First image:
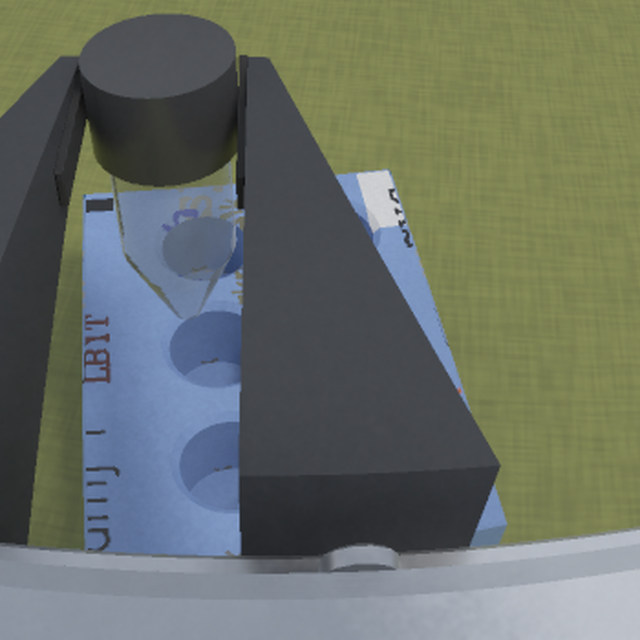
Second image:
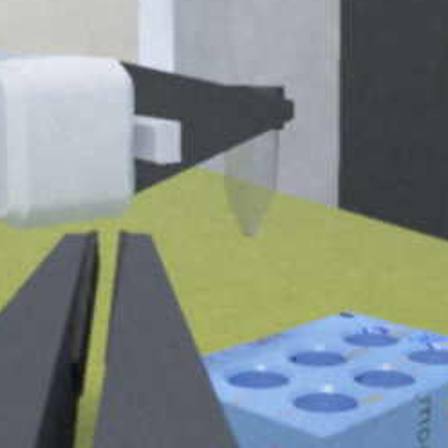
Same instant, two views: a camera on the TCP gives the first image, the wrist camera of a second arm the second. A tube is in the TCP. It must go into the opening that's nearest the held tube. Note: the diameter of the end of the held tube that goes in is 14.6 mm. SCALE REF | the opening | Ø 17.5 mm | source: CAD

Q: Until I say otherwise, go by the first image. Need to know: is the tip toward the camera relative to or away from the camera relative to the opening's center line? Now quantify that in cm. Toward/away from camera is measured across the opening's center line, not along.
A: Away, 0.09 cm

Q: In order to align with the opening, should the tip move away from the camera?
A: No

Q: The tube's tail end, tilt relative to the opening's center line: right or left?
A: Left

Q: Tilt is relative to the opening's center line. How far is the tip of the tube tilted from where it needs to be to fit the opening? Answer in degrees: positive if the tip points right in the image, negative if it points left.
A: +2.1°

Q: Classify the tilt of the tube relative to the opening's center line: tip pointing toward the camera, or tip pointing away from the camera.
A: Toward

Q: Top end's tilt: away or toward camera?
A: away
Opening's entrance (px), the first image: (232, 460)
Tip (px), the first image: (187, 310)
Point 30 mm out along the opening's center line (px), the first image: (228, 356)
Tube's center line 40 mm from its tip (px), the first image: (158, 64)
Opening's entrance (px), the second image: (258, 376)
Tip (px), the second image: (248, 235)
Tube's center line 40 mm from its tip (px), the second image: (252, 90)
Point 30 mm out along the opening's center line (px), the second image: (259, 274)
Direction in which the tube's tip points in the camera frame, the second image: [-0.02, 1.00, 0.02]
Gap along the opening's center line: 4.01 cm
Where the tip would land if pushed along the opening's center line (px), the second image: (248, 371)
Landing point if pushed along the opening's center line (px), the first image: (200, 457)

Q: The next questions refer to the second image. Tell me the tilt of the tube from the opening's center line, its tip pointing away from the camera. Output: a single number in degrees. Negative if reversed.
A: -4.2

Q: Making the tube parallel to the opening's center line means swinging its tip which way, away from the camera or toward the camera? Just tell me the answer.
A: Away
